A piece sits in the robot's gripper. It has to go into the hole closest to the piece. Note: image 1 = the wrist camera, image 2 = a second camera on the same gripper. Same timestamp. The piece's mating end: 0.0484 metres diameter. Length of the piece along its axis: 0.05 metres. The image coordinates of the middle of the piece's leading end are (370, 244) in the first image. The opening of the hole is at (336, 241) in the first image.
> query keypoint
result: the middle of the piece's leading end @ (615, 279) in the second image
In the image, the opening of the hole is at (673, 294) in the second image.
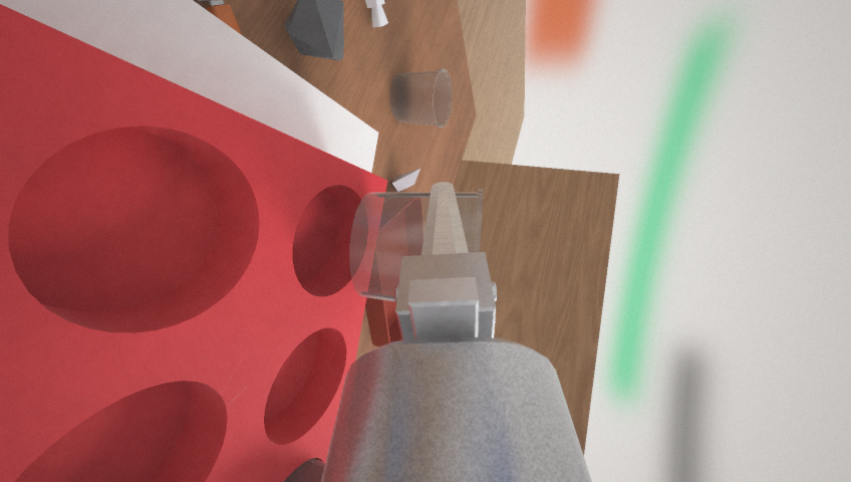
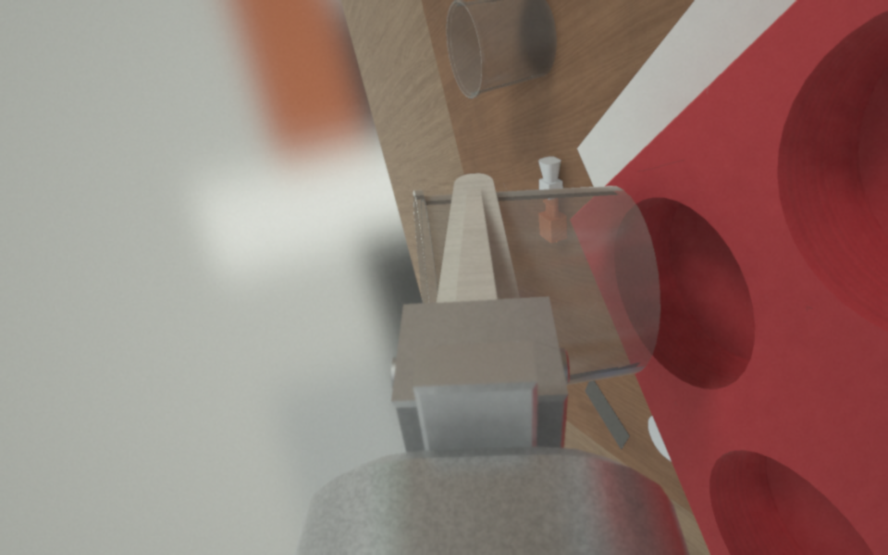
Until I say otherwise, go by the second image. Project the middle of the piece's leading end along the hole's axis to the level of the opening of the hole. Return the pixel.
(657, 266)
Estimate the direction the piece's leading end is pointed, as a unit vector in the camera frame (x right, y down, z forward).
[0.99, -0.11, 0.07]
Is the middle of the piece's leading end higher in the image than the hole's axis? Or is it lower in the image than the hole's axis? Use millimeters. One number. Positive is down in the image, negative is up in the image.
-8.2
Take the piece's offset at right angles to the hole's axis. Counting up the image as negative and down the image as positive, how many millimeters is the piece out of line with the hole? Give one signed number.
-8.2 mm
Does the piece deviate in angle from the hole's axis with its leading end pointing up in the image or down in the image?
down
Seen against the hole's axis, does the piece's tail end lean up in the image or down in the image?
up
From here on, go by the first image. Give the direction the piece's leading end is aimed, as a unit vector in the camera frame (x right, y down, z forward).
[-0.99, -0.07, 0.16]
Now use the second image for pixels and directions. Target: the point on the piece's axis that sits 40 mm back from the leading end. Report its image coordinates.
(463, 296)
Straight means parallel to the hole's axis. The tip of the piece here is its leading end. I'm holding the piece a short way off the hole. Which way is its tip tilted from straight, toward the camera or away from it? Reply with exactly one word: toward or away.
toward
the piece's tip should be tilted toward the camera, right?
no
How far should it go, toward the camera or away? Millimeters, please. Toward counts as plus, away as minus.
+1.8 mm
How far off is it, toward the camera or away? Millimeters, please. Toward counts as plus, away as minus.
-1.8 mm
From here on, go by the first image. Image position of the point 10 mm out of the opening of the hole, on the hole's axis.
(354, 245)
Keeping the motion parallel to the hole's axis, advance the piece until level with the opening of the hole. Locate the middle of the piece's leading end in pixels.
(347, 239)
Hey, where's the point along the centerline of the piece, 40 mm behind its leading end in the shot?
(456, 251)
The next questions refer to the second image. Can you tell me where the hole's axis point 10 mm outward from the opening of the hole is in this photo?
(640, 305)
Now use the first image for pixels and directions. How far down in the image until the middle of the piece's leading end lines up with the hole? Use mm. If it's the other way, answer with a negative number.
+2.1
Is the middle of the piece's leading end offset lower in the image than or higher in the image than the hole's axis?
higher
